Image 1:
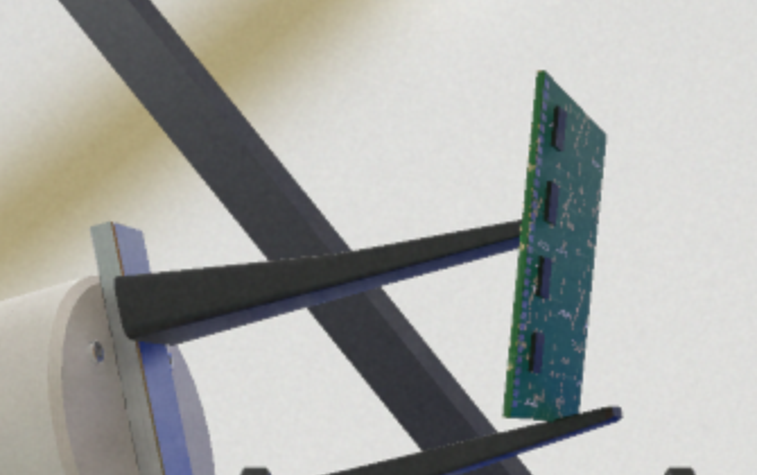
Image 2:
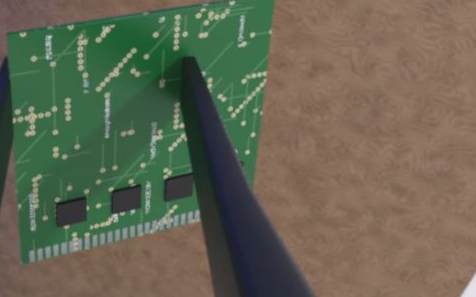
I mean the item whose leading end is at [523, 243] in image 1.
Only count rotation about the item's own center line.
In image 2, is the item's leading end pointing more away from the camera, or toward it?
Away
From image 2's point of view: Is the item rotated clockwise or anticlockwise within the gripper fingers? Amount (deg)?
19° anticlockwise
